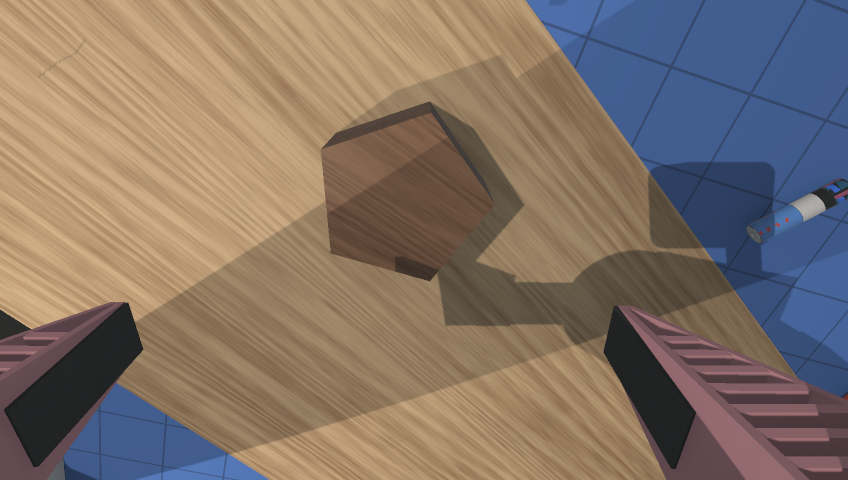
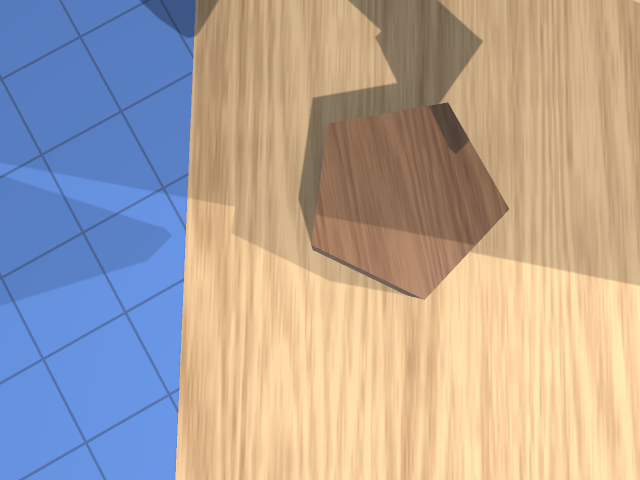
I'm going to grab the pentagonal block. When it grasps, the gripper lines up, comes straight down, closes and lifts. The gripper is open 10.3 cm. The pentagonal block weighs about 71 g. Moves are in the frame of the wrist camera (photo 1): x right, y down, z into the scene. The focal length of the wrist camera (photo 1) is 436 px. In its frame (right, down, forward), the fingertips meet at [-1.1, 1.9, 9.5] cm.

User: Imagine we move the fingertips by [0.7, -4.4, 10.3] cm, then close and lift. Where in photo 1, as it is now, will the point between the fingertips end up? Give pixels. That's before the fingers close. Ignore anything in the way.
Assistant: [414, 184]

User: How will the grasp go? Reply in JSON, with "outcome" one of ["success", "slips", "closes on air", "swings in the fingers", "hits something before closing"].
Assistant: {"outcome": "success"}
